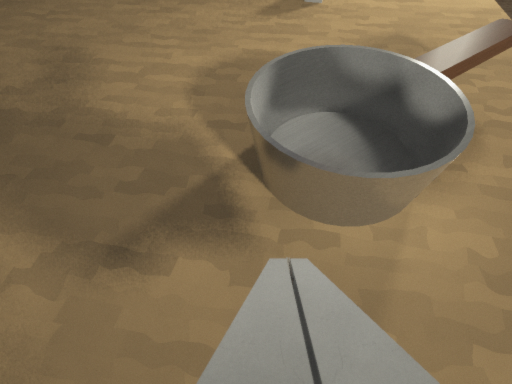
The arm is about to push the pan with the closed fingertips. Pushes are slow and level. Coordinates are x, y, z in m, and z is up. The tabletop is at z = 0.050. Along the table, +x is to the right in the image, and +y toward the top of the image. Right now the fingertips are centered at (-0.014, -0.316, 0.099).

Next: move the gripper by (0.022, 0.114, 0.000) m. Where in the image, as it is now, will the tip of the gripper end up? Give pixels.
(310, 97)

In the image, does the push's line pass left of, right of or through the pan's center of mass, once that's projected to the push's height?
Left of it

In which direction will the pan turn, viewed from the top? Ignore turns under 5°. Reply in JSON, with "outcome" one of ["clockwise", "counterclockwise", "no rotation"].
{"outcome": "clockwise"}
